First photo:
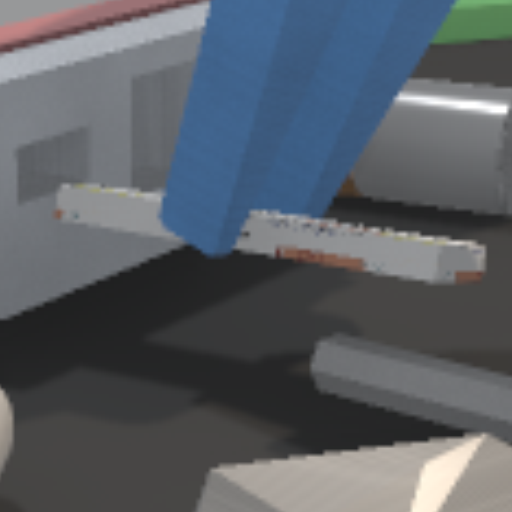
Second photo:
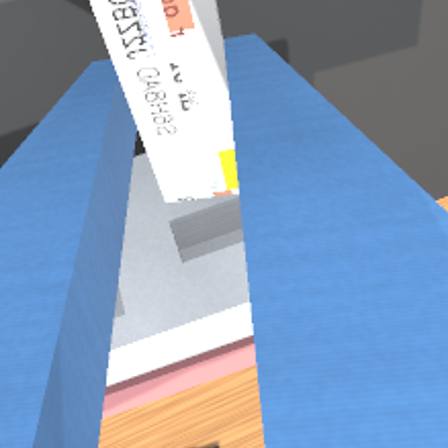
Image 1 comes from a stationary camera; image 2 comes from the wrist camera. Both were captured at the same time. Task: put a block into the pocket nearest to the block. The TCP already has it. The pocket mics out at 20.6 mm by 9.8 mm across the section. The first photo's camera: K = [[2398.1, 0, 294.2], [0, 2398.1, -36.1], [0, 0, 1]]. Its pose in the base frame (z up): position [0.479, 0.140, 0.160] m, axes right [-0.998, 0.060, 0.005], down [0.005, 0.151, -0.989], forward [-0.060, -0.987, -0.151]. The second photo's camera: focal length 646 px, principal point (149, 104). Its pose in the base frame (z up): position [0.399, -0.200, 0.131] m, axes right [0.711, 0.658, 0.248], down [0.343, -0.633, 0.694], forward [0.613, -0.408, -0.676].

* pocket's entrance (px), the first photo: (53, 164)
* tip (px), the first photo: (84, 202)
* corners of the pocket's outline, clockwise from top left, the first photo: (16, 147), (89, 124), (89, 180), (17, 205)
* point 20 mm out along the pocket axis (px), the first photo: (151, 179)
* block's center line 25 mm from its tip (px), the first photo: (209, 222)
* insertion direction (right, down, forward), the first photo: [-0.86, -0.08, 0.51]
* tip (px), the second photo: (206, 185)
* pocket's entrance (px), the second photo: (224, 224)
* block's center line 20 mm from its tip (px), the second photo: (189, 122)
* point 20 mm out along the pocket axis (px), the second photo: (209, 166)
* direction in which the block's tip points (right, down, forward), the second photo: [0.22, 0.64, 0.74]
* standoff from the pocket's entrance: 5.8 mm
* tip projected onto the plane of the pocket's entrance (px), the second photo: (211, 201)
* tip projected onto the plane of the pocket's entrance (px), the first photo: (56, 198)

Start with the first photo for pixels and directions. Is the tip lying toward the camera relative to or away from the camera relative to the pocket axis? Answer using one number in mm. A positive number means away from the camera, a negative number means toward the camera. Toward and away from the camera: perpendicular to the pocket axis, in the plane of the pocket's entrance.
2.5

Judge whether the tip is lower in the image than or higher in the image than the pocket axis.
lower

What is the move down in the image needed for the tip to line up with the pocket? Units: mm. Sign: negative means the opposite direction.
-5.5

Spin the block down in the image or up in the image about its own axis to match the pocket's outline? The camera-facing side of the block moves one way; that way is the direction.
down

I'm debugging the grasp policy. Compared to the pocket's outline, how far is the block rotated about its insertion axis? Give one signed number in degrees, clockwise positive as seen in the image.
14°

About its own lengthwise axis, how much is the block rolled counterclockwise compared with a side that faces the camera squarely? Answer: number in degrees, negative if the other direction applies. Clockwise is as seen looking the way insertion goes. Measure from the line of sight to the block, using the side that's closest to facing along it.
4
